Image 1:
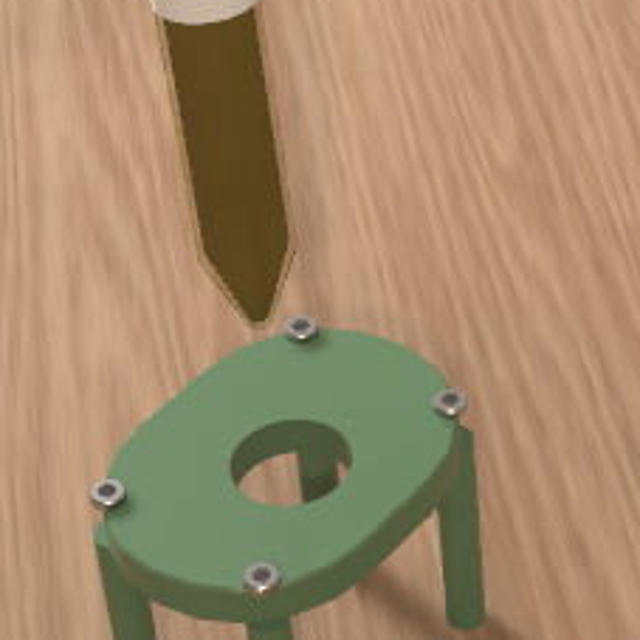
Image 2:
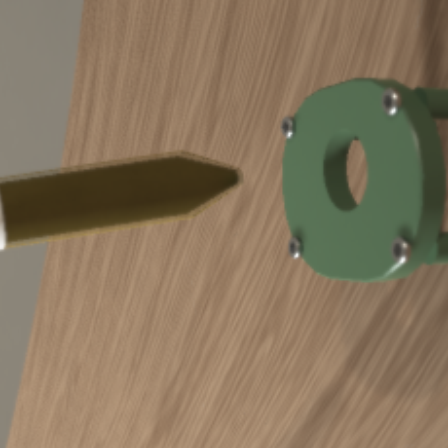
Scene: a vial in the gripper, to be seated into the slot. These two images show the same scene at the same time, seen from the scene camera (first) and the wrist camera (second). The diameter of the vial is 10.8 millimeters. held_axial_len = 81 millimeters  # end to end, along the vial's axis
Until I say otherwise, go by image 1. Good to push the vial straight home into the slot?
No. Swing the vial's rear end 7° closer to the camera, pivoting on its tip. Shift the vial 0.15 cm right. Then guide it straight in.
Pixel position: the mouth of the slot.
(291, 461)
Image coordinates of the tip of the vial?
(259, 322)
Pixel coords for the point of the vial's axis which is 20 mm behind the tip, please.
(234, 169)
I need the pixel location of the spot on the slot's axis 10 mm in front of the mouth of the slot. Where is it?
(283, 399)
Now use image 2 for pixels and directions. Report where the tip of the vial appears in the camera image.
(239, 176)
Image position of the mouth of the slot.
(344, 170)
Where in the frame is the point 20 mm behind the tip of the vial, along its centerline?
(126, 193)
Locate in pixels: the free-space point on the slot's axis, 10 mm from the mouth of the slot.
(298, 170)
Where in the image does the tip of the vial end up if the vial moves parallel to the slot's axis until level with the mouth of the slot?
(349, 174)
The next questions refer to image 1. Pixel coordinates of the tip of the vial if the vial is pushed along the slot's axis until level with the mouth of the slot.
(278, 466)
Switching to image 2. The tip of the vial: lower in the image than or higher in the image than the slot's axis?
Lower
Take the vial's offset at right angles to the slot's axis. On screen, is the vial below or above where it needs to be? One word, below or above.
below
